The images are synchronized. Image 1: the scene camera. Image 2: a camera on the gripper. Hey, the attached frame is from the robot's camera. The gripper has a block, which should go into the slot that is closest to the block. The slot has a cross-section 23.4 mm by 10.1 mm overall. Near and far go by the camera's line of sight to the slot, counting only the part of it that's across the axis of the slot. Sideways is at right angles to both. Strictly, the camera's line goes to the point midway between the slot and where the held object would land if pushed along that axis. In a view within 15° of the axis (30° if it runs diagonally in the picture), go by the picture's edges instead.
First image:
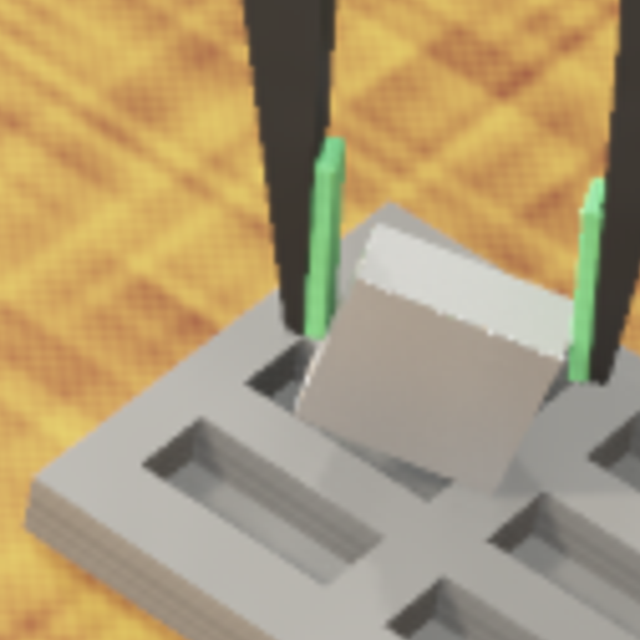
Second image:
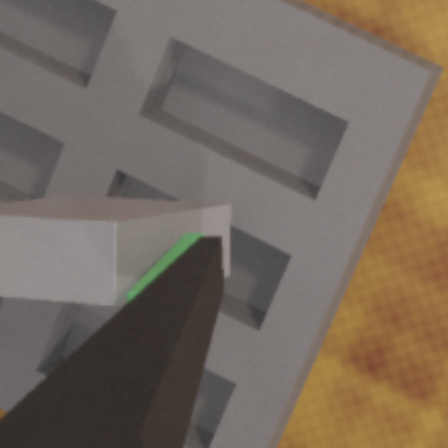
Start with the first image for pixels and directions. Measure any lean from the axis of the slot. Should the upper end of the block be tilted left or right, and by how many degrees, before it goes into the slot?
Left, 8 degrees

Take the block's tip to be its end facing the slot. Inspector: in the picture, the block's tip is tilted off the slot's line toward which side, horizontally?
Left

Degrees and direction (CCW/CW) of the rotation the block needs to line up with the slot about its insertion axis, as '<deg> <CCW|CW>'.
24 CW

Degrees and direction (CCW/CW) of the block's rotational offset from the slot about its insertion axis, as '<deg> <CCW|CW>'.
24 CCW

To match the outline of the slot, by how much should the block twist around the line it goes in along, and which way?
Clockwise, 24°.

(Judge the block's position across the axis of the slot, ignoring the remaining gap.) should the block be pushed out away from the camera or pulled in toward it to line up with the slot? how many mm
pushed out away from the camera, 2.3 mm

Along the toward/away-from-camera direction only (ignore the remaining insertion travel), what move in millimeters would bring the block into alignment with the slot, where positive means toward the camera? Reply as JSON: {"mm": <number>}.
{"mm": -2.3}

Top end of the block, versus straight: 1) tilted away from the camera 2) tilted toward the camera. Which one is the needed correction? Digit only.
1

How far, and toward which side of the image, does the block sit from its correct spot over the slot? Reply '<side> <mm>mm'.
right 3.8mm

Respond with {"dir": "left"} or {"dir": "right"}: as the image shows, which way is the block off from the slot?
{"dir": "right"}

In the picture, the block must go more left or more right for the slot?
More left
